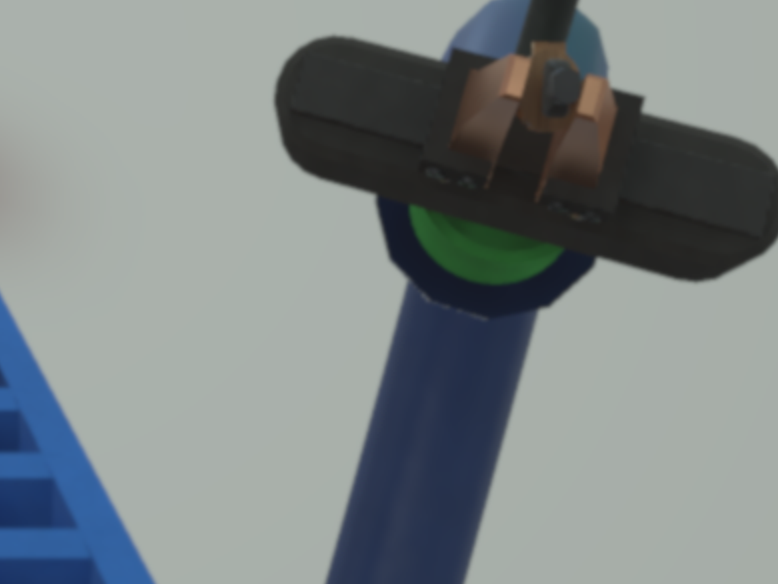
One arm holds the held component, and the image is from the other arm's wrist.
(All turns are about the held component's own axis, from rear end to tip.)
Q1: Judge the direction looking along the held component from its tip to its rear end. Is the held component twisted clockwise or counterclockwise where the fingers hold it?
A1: counterclockwise

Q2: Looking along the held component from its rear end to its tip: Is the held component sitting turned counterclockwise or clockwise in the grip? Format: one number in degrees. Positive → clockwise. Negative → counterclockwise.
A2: +12

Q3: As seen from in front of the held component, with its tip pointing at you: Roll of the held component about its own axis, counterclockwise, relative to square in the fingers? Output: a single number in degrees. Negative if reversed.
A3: +12

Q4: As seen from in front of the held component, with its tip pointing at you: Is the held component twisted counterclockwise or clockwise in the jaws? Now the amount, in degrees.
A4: counterclockwise, 12°
